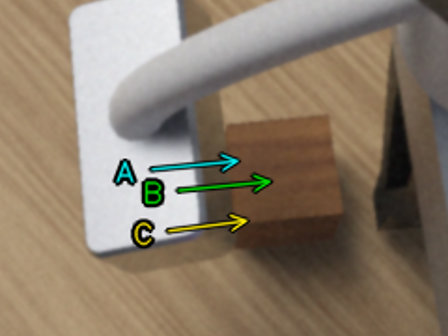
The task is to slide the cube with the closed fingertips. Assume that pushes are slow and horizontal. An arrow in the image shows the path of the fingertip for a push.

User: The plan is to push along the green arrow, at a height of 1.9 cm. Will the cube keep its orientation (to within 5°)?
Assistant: Yes
